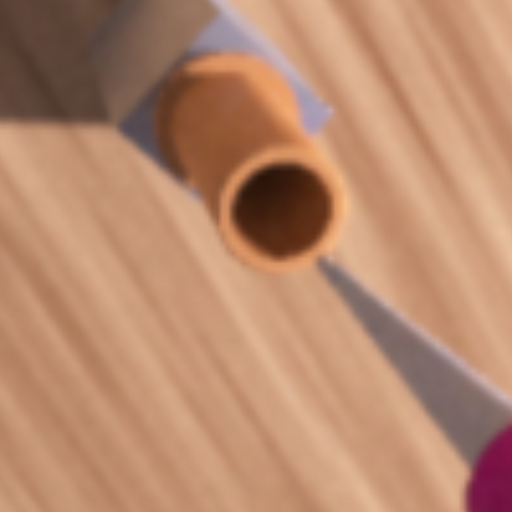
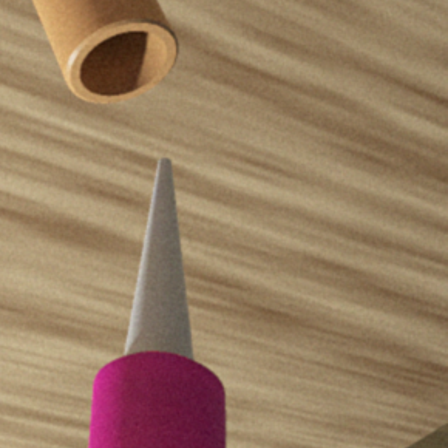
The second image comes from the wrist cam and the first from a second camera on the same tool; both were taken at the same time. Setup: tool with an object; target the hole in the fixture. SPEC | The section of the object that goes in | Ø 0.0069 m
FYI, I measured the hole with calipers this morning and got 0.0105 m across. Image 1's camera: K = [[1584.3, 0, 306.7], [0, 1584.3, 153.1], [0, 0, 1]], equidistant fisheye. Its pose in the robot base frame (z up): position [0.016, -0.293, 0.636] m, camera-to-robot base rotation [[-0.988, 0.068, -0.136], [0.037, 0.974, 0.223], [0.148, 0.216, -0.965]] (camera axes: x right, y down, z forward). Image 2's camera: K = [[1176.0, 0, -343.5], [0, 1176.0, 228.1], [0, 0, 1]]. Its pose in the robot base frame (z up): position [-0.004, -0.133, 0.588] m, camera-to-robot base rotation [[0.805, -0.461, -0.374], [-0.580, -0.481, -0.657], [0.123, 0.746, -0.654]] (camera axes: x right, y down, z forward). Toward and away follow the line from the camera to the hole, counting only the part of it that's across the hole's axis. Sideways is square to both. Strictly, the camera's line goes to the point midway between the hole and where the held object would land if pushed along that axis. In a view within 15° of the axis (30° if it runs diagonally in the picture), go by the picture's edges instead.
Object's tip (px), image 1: (321, 260)
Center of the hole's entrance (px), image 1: (282, 211)
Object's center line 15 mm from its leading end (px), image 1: (406, 347)
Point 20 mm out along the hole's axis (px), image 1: (326, 280)
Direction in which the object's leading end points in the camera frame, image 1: [-0.46, -0.43, 0.77]
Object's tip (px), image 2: (164, 162)
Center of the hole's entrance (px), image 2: (122, 64)
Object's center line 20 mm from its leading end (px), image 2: (161, 290)
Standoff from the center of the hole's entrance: 16.5 mm
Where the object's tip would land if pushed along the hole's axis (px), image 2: (121, 68)
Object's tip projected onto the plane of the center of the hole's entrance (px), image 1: (285, 205)

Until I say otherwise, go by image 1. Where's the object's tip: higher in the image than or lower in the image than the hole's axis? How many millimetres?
0.5 mm higher

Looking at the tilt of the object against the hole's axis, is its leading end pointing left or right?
Left

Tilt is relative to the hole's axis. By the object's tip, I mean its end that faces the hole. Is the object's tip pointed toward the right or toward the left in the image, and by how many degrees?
Toward the left, 16°

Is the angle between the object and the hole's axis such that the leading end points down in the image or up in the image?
Up

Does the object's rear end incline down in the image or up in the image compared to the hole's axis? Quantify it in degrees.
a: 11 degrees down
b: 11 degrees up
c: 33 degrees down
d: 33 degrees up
a
